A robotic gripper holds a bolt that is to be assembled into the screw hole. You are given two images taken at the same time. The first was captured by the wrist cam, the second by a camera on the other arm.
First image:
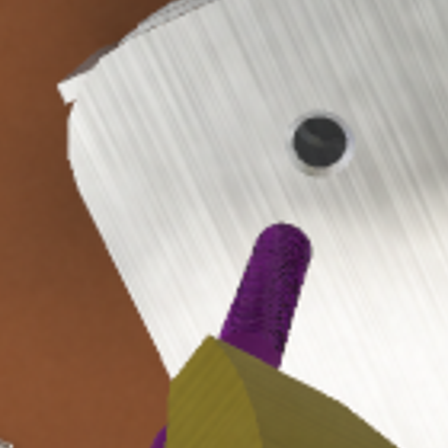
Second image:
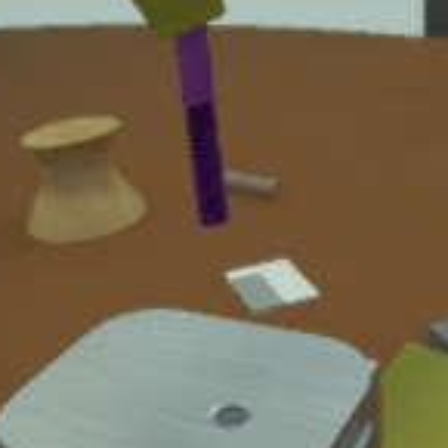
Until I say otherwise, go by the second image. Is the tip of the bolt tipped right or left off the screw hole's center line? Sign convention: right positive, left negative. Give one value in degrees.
0
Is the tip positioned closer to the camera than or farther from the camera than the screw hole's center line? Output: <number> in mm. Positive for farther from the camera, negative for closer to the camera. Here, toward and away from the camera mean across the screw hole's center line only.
-1.2
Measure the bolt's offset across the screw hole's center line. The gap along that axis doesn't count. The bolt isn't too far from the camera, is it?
No, it isn't.
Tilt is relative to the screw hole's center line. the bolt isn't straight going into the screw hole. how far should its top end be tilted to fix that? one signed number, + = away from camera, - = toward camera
-6°
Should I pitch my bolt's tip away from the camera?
Yes.
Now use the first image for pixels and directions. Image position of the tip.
(284, 247)
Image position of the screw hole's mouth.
(319, 144)
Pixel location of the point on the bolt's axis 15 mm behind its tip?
(260, 318)
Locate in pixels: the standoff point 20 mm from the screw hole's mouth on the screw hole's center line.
(308, 189)
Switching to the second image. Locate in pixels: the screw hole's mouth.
(231, 413)
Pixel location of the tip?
(214, 222)
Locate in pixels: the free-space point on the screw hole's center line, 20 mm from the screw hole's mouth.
(220, 333)
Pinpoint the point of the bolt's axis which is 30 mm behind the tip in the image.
(194, 59)
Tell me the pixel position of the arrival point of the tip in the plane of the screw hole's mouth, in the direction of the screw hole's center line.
(238, 415)
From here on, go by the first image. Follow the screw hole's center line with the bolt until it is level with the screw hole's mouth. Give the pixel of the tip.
(315, 131)
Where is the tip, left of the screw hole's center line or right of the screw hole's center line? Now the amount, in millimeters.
Left, 1.0 mm
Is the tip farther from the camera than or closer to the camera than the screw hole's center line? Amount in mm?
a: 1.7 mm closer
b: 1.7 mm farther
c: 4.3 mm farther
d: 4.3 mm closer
a
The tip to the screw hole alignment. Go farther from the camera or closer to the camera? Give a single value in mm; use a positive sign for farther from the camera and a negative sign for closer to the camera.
1.7
